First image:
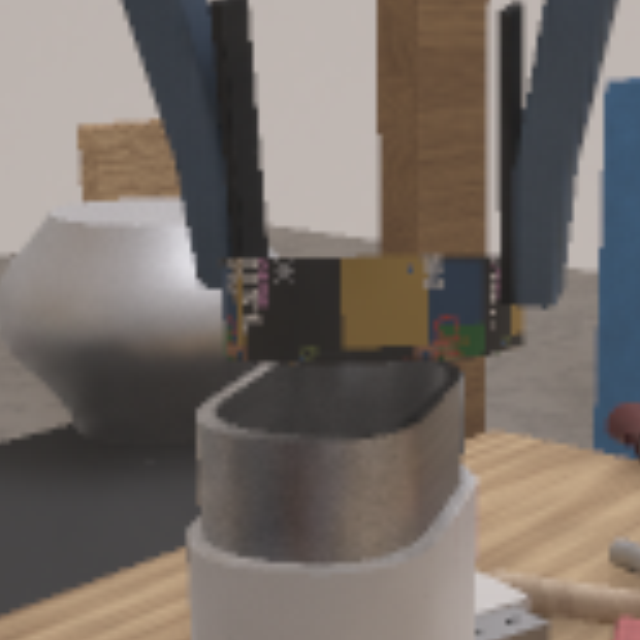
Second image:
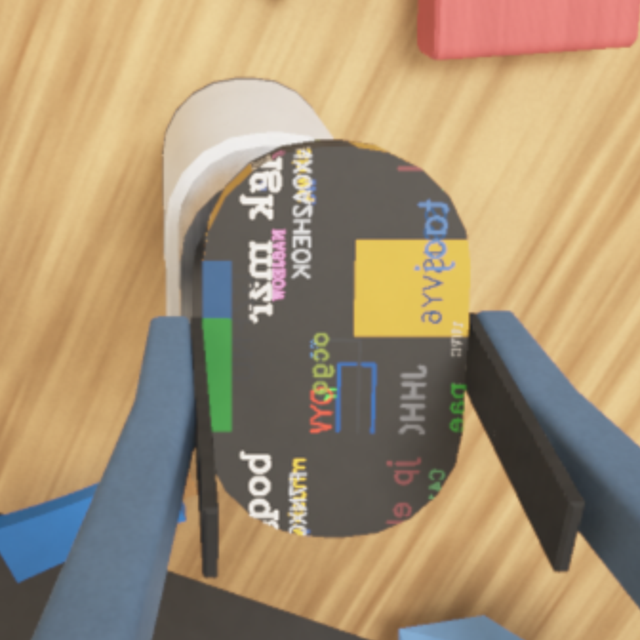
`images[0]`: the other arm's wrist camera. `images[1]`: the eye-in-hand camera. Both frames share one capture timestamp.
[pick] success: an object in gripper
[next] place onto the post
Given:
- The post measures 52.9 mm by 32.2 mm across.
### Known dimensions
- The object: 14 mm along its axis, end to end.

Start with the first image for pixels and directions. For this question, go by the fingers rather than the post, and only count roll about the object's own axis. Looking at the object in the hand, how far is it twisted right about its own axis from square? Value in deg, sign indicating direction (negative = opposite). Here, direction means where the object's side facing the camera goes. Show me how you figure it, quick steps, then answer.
Across its leading end, its midline runs from (263, 351) to (508, 350)
Square in the fingers, that would run from (263, 351) to (508, 350)
So it's rolled about 0°
So: 0
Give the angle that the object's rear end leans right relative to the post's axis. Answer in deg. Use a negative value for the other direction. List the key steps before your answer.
Leading end at (384, 350)
10 mm back along its center line: (382, 283)
If it were straight, that would be at (384, 284)
The difference has a component of 1.2 px left
At about 6.85 px/mm, that's 1.2 / 6.85 = 0.2 mm
Its rear end leans asin(0.2 / 10) = 1° that way, so its leading end points right
So: -1
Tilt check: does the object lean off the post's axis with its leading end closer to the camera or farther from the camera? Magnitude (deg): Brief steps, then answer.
If it were straight, the object would be seen about 77° from end-on
It's seen about 87° from end-on
Its rear end leans 87 - 77 = 10° farther from the camera, so its leading end points closer to the camera
So: 10 degrees closer
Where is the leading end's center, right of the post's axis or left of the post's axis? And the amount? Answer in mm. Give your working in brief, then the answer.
Leading end at (384, 350), post at (337, 390)
Gap along the axis ≈ 5.8 mm
Pushed straight on, it lands at (385, 388)
Its miss has a component of 47.8 px right
Scale that way ≈ 6.77 px/mm
Offset = 47.8 / 6.77 = 7.1 mm
So: 7.1 mm right
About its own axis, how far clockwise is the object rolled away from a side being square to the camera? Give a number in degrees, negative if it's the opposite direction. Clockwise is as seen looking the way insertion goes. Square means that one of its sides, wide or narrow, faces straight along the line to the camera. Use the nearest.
+16
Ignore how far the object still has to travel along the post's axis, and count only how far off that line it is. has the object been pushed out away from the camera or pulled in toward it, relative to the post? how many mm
pushed out away from the camera, 1.3 mm
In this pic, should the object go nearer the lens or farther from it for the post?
Nearer
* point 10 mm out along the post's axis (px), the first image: (336, 324)
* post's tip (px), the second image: (278, 328)
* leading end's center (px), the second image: (324, 324)
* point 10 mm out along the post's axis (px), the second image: (286, 355)
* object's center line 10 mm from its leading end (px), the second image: (330, 342)
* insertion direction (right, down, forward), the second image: [0.00, -0.34, 0.94]
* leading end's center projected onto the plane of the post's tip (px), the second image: (318, 309)
